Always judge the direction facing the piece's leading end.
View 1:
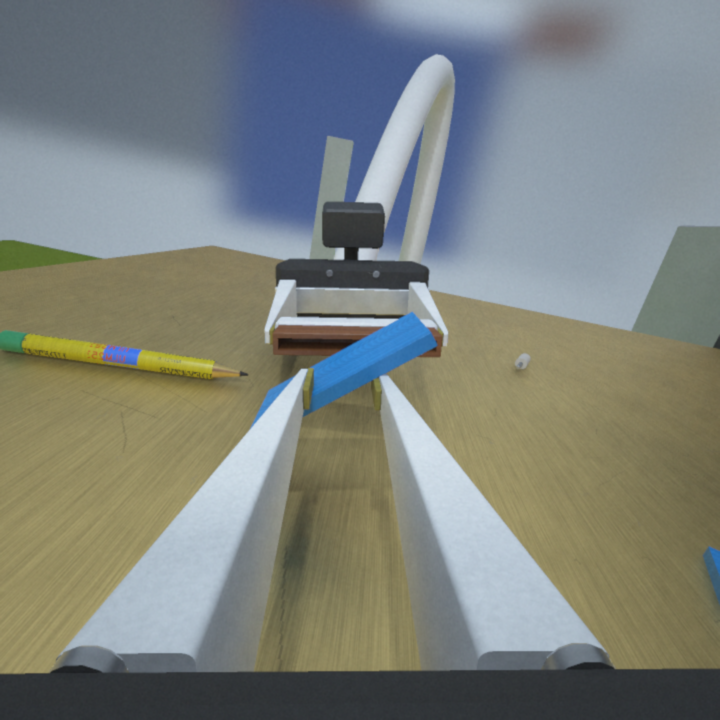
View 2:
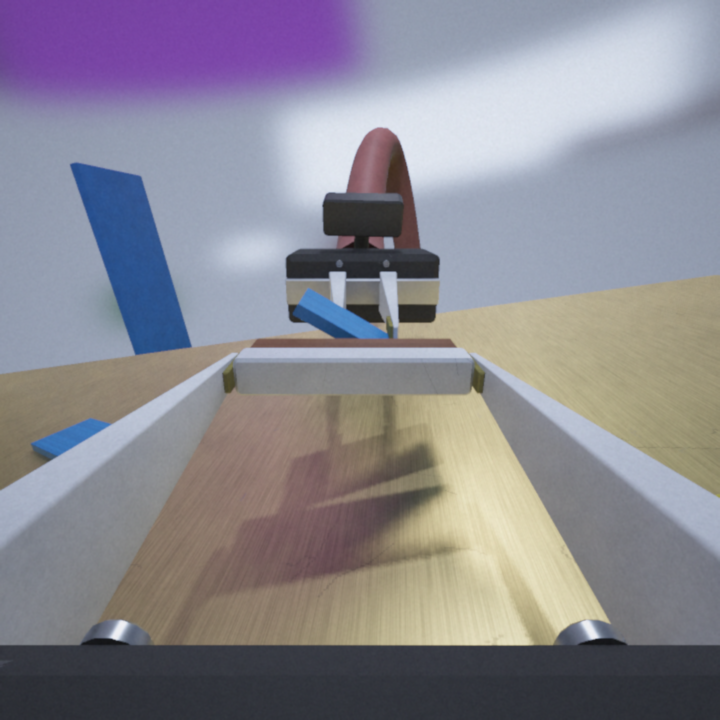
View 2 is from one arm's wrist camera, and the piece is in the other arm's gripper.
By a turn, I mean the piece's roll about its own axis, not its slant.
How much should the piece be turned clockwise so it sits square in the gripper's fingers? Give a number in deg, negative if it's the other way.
-31
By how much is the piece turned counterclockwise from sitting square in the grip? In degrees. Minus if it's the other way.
-31
